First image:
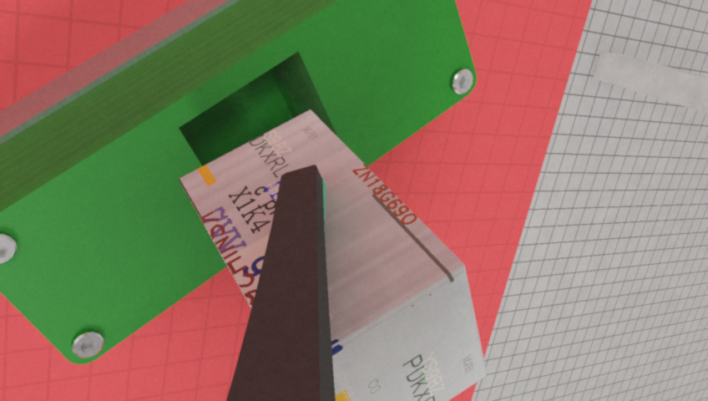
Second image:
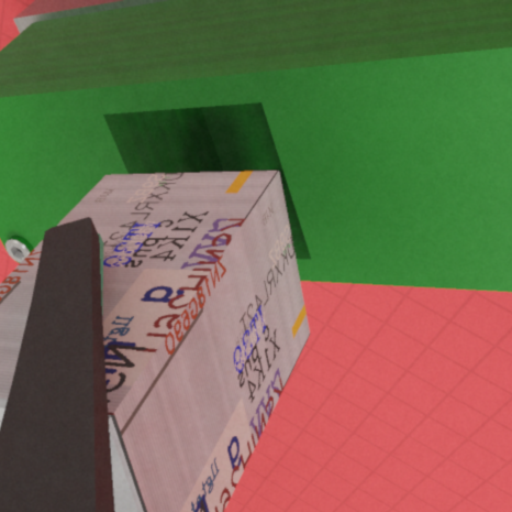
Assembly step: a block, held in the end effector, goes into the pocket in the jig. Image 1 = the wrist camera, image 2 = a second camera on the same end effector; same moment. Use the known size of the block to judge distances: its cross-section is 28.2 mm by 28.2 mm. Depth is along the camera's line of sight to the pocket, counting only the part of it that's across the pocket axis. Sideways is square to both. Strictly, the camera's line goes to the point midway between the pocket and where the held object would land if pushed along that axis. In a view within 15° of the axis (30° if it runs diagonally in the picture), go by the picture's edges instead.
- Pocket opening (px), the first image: (270, 145)
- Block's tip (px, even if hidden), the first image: (268, 195)
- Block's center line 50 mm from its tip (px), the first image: (393, 364)
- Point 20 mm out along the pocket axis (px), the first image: (311, 176)
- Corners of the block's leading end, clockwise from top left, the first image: (182, 178), (306, 112), (341, 209), (233, 270)
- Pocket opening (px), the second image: (206, 186)
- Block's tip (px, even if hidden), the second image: (209, 252)
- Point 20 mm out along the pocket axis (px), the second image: (152, 259)
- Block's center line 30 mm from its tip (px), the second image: (124, 373)
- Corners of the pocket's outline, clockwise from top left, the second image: (102, 114), (261, 102), (311, 259), (162, 253)
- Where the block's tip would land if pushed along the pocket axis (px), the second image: (253, 187)
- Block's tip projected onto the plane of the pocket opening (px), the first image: (236, 166)

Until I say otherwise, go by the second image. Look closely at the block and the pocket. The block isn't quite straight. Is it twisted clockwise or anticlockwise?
clockwise

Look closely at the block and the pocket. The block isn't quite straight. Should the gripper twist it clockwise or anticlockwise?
anticlockwise

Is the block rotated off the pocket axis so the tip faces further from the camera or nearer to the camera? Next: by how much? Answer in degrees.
Further, 9°

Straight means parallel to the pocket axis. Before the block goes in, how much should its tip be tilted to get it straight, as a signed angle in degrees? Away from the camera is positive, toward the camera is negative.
-9°

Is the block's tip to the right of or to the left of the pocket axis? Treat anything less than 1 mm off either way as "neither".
Right

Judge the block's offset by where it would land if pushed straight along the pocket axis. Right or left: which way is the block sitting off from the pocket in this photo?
right

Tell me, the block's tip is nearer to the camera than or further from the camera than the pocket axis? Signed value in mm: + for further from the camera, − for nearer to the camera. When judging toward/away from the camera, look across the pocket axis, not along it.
-6.3
